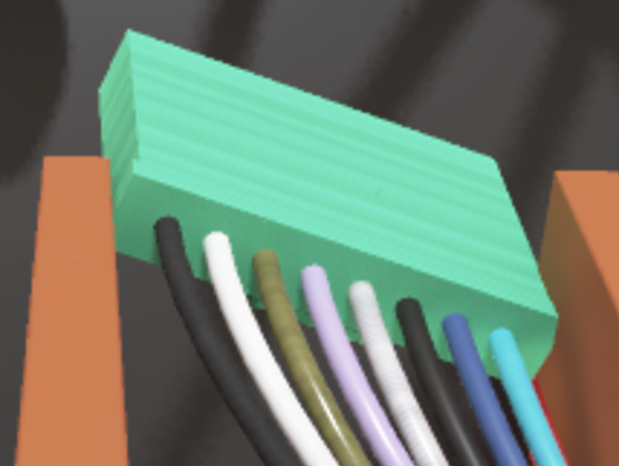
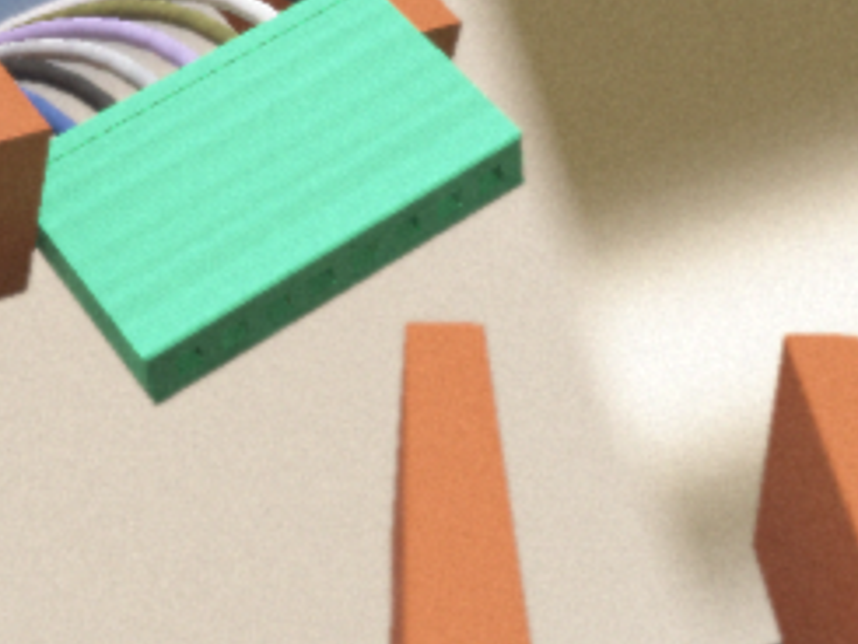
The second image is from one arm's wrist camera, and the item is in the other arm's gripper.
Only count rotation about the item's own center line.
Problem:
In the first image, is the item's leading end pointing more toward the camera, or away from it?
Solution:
away

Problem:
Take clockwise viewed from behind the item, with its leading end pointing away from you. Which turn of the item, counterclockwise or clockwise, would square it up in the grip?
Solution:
counterclockwise

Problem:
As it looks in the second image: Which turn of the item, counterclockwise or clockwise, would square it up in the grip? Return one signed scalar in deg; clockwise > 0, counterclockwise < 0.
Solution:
20
